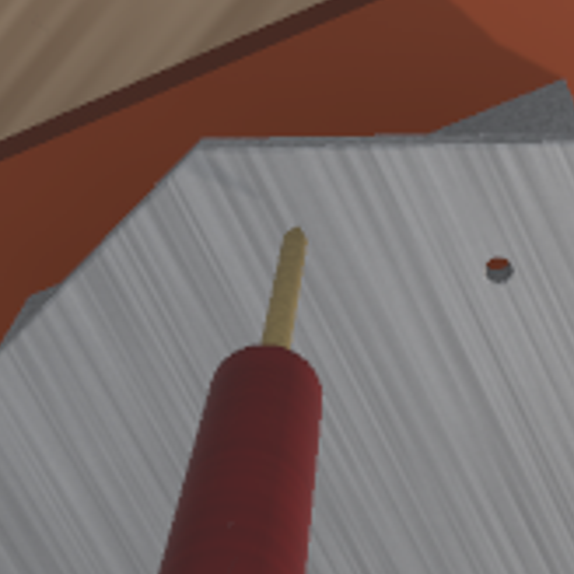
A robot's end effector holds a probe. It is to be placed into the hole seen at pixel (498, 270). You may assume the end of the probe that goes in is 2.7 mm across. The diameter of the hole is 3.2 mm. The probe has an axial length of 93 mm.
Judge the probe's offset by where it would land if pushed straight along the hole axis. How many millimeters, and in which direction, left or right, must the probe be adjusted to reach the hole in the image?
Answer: 23 mm, right
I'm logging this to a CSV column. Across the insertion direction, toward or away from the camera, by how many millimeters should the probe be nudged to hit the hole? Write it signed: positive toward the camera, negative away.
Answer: -5
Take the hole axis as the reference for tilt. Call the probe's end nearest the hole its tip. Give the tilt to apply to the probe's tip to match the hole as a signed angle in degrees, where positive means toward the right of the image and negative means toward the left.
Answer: +1.5°
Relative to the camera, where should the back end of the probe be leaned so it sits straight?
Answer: Away from the camera
